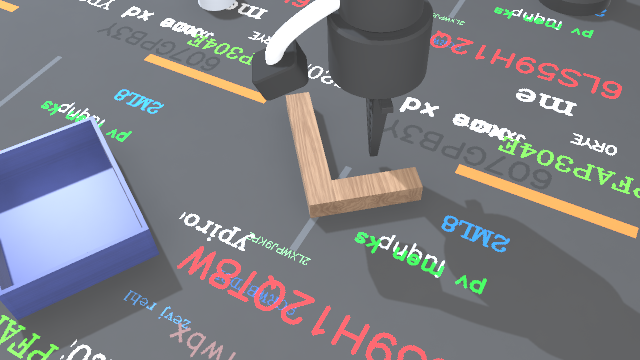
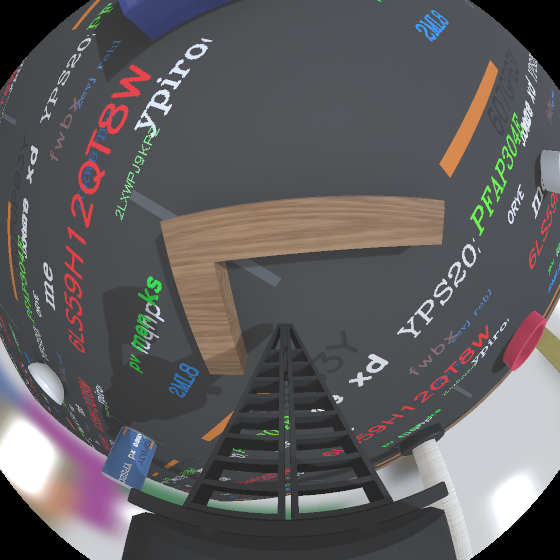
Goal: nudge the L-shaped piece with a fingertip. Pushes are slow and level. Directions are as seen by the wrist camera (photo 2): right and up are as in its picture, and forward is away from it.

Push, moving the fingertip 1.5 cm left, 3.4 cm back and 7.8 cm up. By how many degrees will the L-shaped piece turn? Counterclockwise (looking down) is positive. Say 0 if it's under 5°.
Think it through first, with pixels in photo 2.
The push goes from [285, 328] to [253, 169].
In photo 2, it goes mostly up.
The center of mass is at [272, 261].
The push's line passes through the center of mass.
Pushing up, through the center of mass, slides it with almost no turn.
Answer: 0
